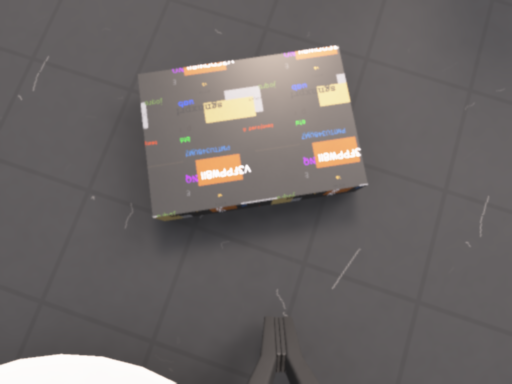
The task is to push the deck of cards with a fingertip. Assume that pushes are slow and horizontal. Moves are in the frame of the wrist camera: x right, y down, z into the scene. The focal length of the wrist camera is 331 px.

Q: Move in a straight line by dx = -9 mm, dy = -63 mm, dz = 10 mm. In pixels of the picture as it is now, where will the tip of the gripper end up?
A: [257, 178]

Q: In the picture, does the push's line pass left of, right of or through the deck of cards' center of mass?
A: Through it

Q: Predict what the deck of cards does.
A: It slides along with almost no turn.

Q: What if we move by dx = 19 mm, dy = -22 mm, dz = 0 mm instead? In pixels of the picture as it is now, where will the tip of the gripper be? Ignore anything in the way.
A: [323, 273]

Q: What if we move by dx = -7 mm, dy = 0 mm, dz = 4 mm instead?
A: [262, 321]

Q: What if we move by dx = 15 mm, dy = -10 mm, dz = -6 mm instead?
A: [315, 307]
